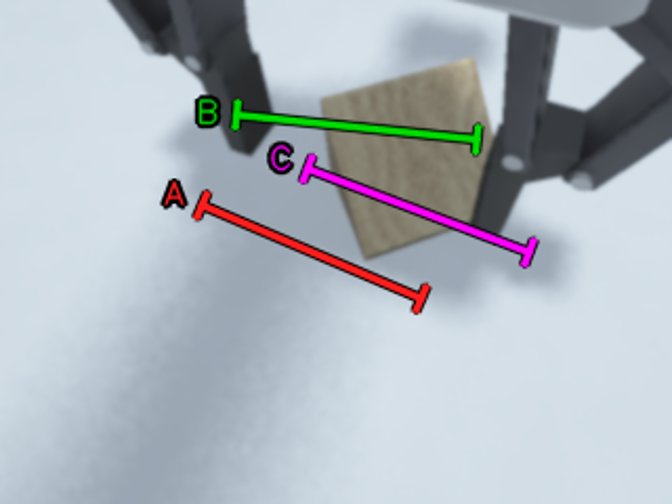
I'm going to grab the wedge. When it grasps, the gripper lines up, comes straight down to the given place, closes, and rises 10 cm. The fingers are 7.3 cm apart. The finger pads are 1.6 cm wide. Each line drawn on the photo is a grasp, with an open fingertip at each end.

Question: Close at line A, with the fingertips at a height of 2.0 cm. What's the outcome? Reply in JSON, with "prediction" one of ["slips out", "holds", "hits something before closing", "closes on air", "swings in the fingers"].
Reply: {"prediction": "closes on air"}
